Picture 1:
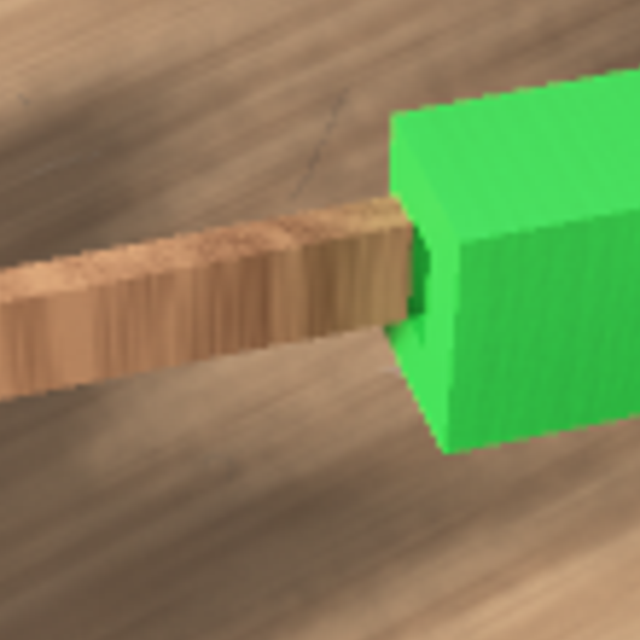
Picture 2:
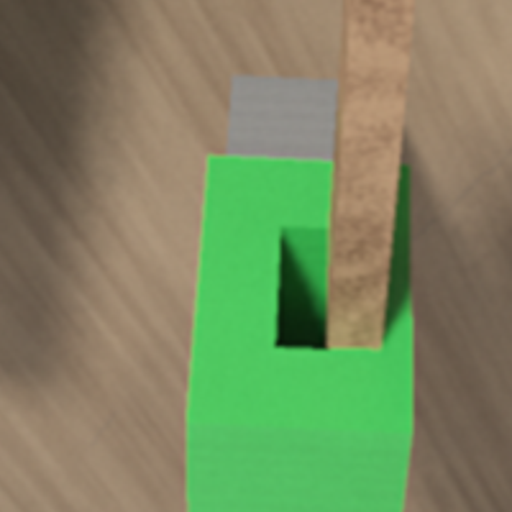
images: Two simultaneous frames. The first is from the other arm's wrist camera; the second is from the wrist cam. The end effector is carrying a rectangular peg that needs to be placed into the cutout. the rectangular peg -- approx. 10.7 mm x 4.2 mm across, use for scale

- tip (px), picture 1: [402, 258]
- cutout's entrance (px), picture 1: [418, 286]
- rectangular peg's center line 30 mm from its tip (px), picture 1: [66, 322]
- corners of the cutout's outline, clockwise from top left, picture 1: [413, 220], [430, 253], [423, 350], [407, 317]
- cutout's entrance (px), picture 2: [304, 286]
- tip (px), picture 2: [353, 287]
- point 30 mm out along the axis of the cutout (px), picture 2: [316, 63]
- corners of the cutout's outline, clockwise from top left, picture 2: [280, 225], [333, 228], [330, 350], [274, 348]
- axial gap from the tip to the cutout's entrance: 0.1 mm
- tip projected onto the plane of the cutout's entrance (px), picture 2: [353, 288]
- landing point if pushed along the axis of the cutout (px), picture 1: [403, 257]
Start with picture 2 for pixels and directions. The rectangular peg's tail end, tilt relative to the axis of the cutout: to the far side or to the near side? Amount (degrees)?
0°
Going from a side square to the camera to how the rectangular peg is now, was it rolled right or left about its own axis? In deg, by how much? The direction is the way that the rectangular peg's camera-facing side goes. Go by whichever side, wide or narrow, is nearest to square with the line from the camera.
right, 4°
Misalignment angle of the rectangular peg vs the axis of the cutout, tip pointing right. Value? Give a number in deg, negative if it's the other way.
0
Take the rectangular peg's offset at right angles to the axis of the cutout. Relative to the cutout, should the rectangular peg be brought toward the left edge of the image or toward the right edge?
It should be brought toward the left edge.
